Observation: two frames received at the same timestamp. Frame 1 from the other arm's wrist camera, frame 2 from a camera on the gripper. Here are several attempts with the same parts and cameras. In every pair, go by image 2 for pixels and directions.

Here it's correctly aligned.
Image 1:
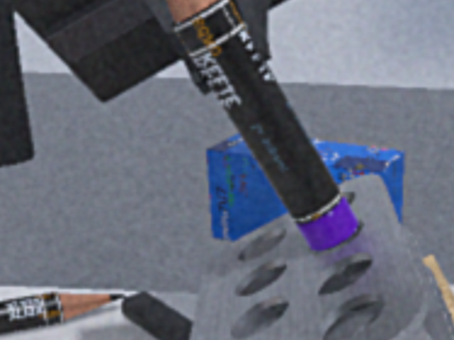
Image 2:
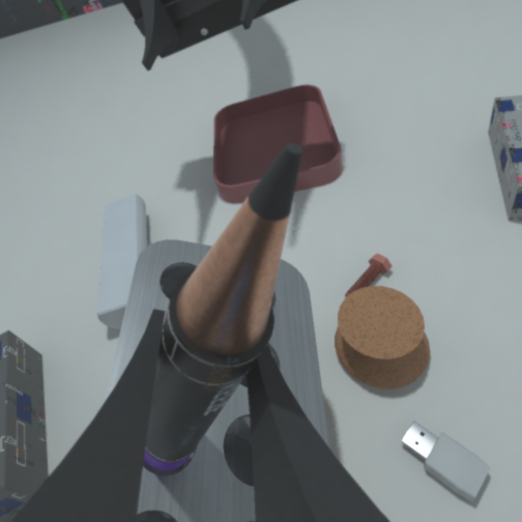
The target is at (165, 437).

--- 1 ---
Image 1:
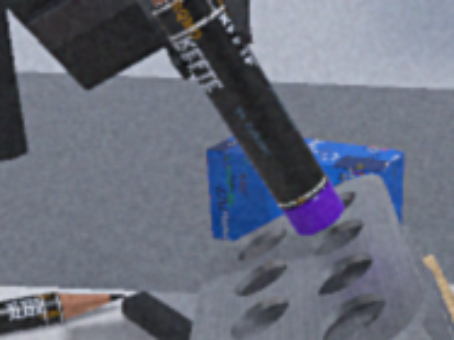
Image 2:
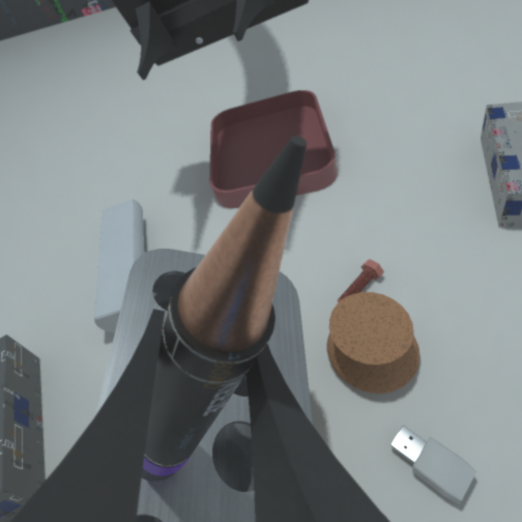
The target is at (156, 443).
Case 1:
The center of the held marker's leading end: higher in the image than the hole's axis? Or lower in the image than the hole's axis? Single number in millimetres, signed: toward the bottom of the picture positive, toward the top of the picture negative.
1.1
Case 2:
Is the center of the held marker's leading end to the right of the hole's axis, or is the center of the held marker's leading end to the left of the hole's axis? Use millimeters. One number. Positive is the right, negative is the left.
1.4
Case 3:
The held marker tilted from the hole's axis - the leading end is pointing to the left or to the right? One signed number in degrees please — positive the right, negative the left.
-1
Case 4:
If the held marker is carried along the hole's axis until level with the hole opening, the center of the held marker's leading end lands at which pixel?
(160, 447)
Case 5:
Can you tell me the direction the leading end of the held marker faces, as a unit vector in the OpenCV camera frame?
[-0.20, 0.69, 0.70]

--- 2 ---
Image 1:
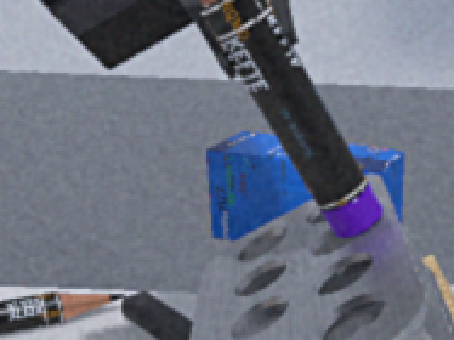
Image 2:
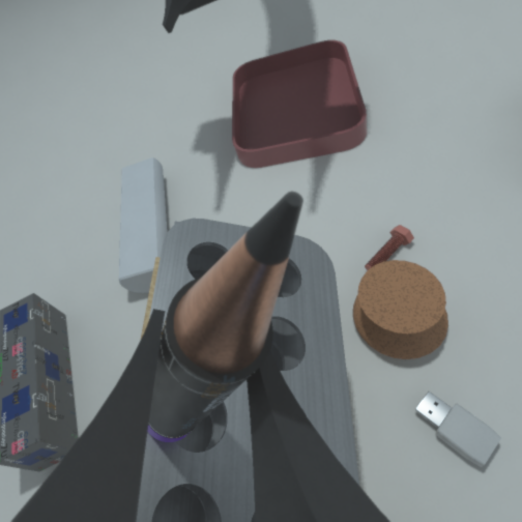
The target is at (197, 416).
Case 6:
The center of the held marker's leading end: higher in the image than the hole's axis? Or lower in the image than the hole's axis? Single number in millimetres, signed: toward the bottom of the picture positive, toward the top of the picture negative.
-1.3
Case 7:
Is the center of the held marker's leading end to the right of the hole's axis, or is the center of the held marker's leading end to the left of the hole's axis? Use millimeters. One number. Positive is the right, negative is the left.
-9.1
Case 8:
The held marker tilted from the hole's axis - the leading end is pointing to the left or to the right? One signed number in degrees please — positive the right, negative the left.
0
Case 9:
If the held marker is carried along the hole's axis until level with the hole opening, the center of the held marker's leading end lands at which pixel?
(169, 411)
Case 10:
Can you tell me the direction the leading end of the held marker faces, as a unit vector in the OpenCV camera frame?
[-0.18, 0.57, 0.80]

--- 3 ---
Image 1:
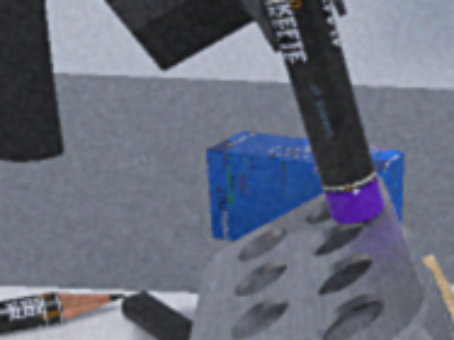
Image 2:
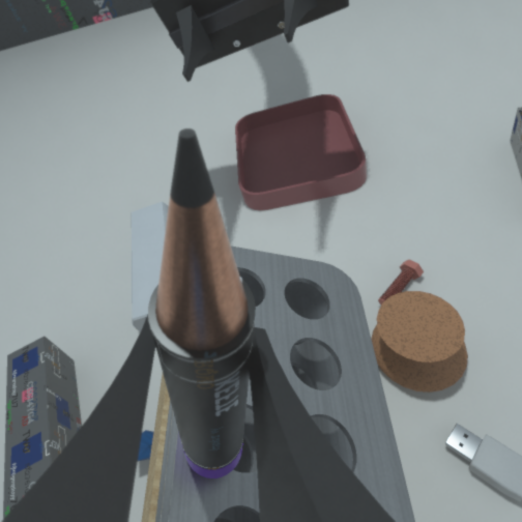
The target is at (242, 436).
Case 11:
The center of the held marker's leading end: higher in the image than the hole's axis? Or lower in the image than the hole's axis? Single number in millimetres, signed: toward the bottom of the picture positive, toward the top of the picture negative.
3.5
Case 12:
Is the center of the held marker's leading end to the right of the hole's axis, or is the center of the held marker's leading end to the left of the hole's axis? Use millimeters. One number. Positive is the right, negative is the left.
-10.2
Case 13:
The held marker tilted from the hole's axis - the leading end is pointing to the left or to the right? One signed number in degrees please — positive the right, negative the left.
13
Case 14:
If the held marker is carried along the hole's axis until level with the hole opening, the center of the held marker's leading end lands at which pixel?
(211, 446)
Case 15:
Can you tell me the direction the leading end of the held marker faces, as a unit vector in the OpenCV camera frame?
[0.04, 0.70, 0.71]

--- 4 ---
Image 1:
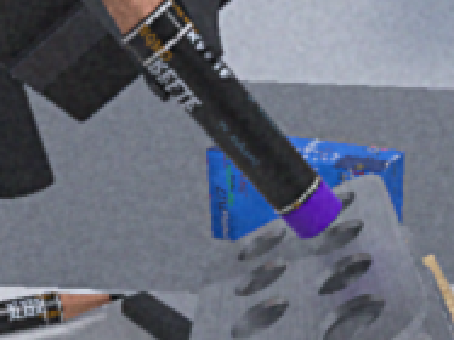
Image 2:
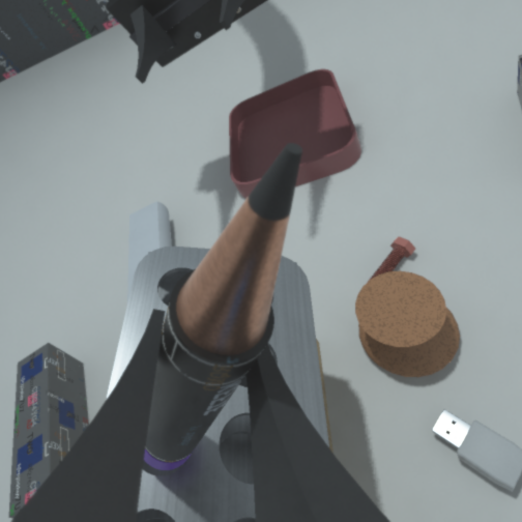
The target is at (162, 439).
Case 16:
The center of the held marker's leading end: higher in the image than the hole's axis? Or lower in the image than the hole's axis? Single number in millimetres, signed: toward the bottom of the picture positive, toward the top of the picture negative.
1.0
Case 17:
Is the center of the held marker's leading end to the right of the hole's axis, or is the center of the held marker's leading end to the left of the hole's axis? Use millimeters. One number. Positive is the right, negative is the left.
1.4
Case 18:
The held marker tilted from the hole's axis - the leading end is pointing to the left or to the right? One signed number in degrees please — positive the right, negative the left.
-9
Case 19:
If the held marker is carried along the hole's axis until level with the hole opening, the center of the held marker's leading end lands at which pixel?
(166, 442)
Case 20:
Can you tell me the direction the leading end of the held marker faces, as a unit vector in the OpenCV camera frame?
[-0.19, 0.67, 0.72]

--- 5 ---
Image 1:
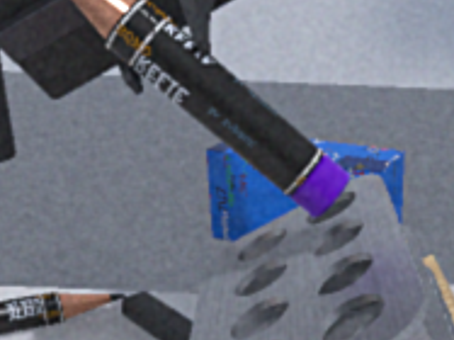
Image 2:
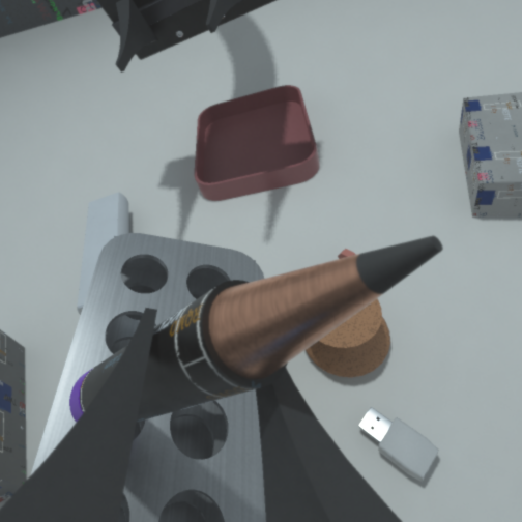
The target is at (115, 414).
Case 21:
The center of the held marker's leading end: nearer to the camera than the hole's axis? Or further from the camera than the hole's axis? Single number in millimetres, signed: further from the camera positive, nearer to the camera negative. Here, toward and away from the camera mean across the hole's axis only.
1.0
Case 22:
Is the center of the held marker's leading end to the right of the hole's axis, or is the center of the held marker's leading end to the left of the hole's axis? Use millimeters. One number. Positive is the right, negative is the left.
-5.7
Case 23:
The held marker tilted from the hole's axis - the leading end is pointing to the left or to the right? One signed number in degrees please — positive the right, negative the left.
-19
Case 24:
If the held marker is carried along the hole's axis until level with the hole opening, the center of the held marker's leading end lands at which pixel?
(98, 412)
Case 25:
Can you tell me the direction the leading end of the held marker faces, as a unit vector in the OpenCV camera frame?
[-0.51, 0.48, 0.72]
